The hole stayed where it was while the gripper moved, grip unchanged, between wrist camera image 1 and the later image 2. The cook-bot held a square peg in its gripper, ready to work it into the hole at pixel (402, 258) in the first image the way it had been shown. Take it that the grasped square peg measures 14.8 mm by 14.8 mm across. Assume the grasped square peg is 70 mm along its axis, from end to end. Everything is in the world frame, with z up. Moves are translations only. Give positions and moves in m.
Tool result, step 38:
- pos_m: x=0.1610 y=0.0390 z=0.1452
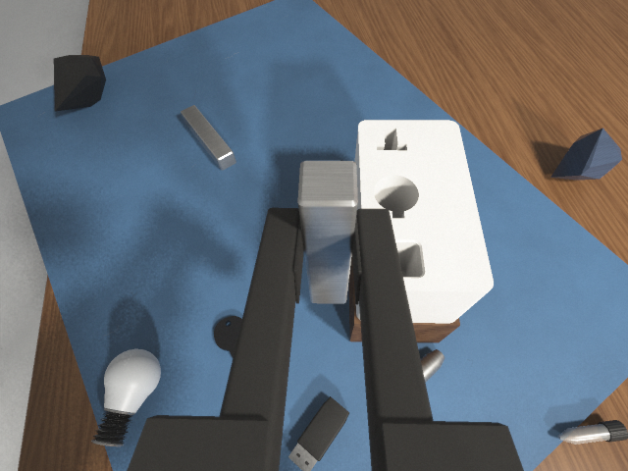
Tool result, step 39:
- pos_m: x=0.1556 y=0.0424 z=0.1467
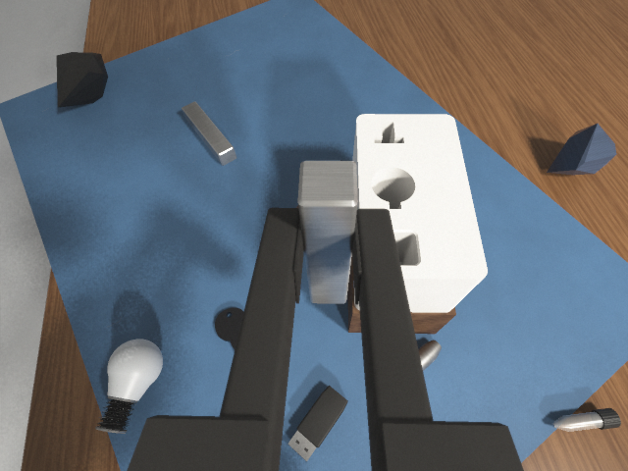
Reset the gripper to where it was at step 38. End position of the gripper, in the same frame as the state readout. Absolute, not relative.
x=0.1610 y=0.0390 z=0.1452
